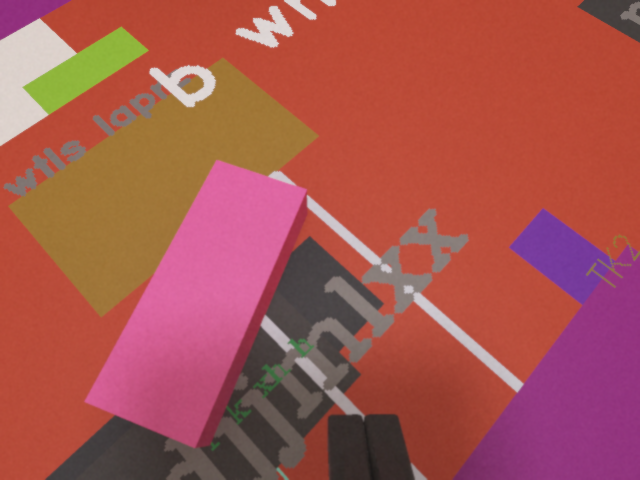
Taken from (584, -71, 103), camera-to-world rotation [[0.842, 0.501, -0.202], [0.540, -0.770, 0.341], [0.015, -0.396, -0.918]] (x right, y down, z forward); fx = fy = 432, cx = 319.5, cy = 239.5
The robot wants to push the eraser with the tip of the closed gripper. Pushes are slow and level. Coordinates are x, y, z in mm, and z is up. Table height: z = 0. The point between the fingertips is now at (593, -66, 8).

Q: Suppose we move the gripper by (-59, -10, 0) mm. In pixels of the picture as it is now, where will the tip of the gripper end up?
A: (111, 311)

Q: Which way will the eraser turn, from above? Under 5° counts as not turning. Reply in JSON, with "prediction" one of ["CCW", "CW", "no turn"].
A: {"prediction": "CW"}

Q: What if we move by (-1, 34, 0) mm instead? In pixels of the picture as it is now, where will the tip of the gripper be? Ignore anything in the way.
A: (432, 288)

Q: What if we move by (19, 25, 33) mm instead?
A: (595, 345)

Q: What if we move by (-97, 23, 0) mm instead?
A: (91, 133)
